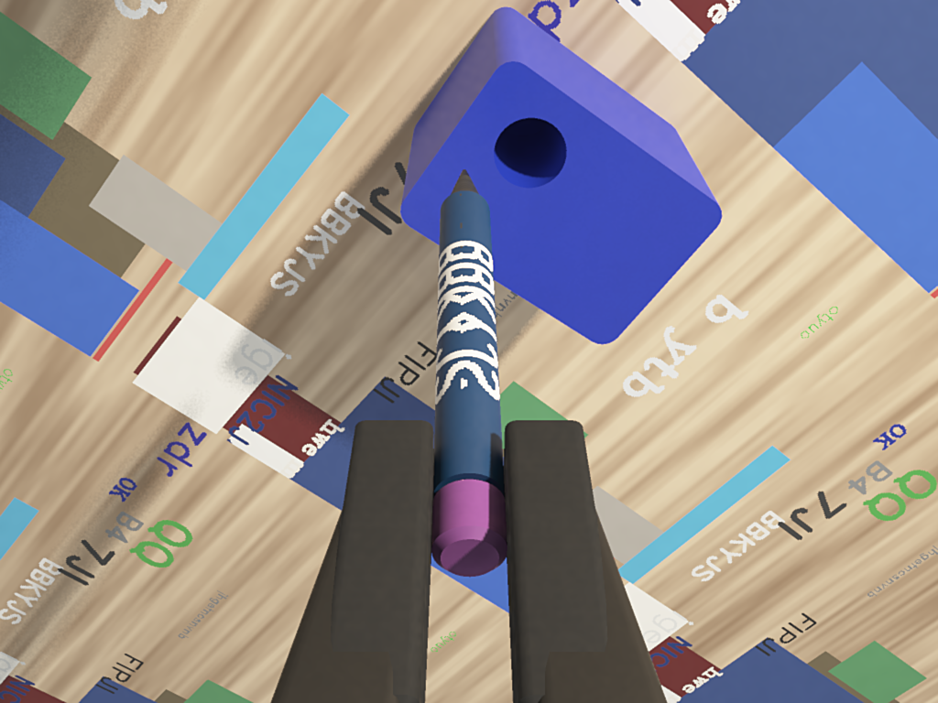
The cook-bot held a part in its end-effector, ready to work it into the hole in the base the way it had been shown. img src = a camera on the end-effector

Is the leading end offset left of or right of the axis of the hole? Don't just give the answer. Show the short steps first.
Leading end at (464, 171), hole at (530, 153)
Gap along the axis ≈ 18.8 mm
Pushed straight in, it lands at (465, 137)
Its miss has a component of 63.8 px left
Scale that way ≈ 5.07 px/mm
Offset = 63.8 / 5.07 = 12.6 mm
Answer: Left

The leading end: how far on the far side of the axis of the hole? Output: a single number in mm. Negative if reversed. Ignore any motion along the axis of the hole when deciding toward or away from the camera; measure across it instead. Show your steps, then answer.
Leading end at (464, 171), hole at (530, 153)
Gap along the axis ≈ 18.8 mm
Pushed straight in, it lands at (465, 137)
Its miss has a component of 20.8 px closer to the camera
Scale that way ≈ 4.9 px/mm
Offset = 20.8 / 4.9 = 4.2 mm
Answer: -4.2

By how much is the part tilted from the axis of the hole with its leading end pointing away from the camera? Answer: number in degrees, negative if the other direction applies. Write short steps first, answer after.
Leading end at (464, 171)
50 mm back along its center line: (466, 344)
If it were straight, that would be at (461, 302)
The difference has a component of 43.7 px farther from the camera
At about 6.37 px/mm, that's 43.7 / 6.37 = 6.9 mm
Its tail end leans asin(6.9 / 50) = 8° that way, so its leading end points closer to the camera
Answer: -8
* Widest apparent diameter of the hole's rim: 73 px
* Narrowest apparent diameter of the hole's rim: 69 px
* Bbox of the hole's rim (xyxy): [493, 117, 566, 187]
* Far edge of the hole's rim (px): (531, 187)
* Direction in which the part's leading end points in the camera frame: [-0.01, -0.63, 0.78]
